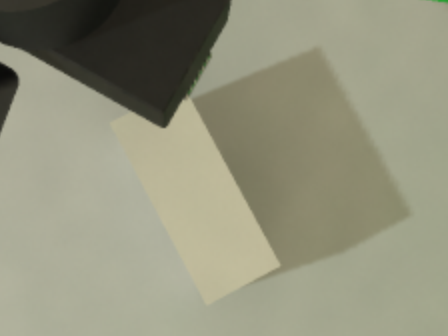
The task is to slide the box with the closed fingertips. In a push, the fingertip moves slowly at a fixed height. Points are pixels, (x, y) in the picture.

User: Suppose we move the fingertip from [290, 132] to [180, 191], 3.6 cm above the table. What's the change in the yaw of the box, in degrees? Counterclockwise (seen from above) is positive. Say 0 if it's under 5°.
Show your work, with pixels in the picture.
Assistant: In the picture, it goes mostly left.
The center of mass is at [194, 197].
The push's line passes above the center of mass.
Pushing left, above the center of mass, turns it counterclockwise.
Answer: 28
